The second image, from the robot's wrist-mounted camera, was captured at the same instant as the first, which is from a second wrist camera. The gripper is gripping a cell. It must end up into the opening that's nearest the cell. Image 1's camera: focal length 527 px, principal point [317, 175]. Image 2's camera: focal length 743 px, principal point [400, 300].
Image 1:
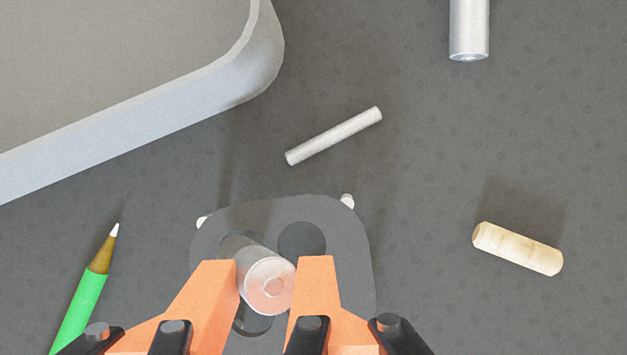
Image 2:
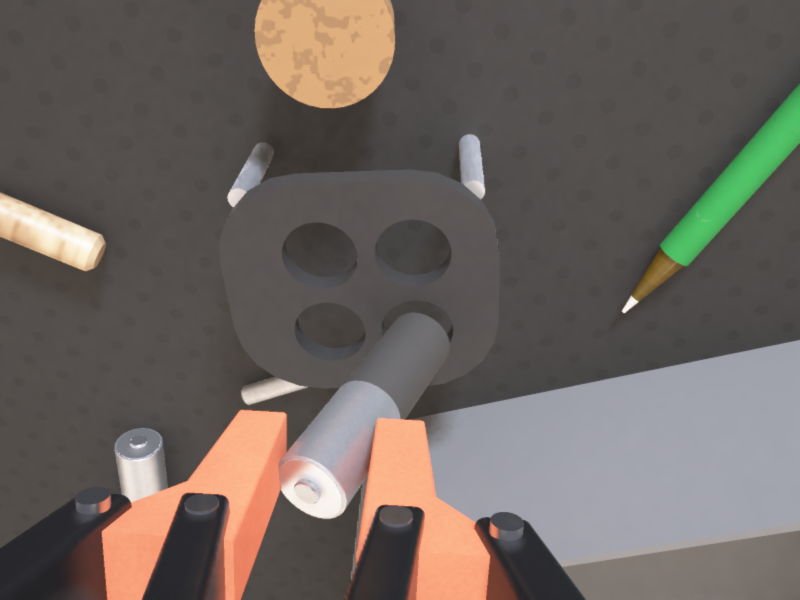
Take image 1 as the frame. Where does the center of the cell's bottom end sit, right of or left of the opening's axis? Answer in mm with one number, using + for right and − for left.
-0.9

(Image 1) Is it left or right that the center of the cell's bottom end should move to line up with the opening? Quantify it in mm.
0.9 mm right

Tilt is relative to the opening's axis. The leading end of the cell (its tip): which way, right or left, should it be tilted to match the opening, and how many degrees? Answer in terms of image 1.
Right, 22°

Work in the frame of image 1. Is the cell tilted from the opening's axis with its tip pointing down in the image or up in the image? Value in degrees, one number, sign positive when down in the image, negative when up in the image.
1
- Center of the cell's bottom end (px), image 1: [237, 256]
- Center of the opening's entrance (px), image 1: [242, 253]
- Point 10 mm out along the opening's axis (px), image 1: [236, 258]
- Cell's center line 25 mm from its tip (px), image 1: [252, 268]
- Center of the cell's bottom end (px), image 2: [421, 339]
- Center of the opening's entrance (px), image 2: [417, 330]
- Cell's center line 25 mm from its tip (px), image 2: [372, 404]
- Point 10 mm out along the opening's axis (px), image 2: [415, 357]
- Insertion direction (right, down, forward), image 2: [0.05, -0.55, 0.83]
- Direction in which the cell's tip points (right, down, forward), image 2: [0.41, -0.49, 0.77]
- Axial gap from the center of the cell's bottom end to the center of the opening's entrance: 3.6 mm
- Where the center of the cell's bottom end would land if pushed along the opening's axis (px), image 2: [421, 329]
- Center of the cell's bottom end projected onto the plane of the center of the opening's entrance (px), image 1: [239, 254]

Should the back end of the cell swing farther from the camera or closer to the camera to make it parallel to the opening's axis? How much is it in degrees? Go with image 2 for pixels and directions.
1° farther

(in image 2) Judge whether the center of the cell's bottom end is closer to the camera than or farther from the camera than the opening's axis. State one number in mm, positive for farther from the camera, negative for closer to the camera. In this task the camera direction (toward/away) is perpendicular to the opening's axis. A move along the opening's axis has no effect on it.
-0.3
